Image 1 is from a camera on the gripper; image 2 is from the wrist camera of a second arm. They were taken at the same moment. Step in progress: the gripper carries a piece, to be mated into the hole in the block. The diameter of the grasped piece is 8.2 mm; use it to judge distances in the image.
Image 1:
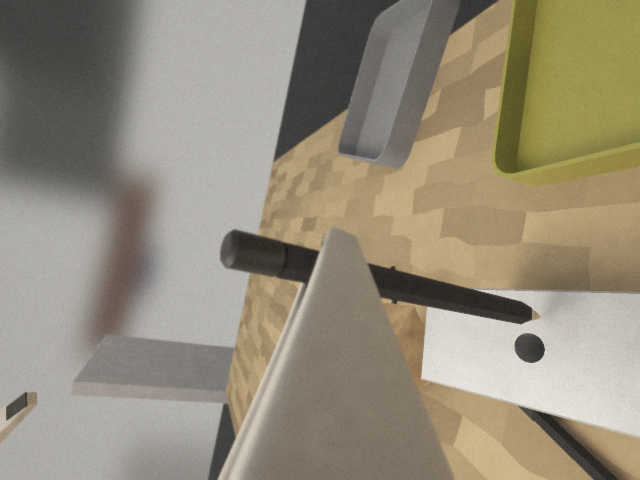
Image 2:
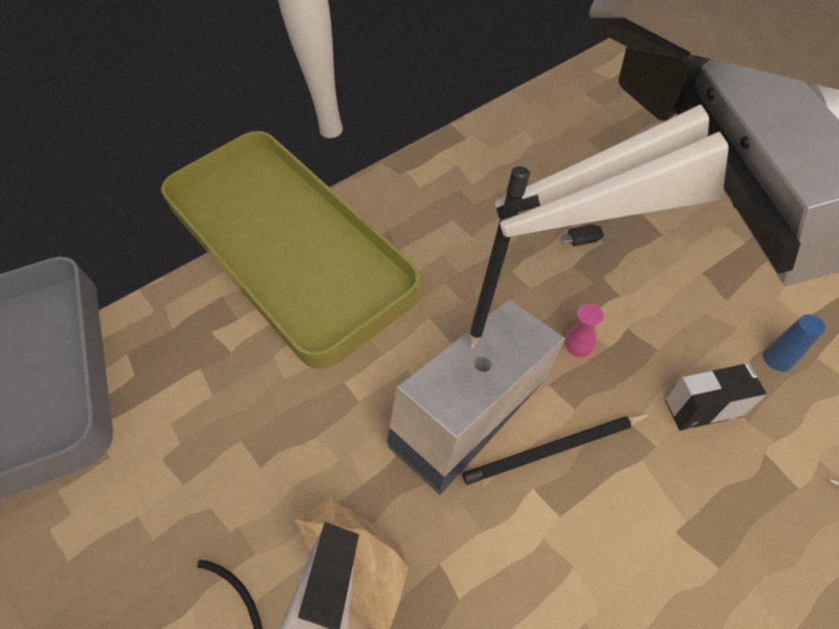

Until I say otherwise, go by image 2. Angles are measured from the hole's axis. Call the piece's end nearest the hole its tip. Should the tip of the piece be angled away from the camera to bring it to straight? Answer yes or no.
no
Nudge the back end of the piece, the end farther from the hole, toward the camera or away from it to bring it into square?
Away from it
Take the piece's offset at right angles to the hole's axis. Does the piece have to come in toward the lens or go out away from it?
in
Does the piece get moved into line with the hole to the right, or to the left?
right
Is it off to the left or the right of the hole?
left
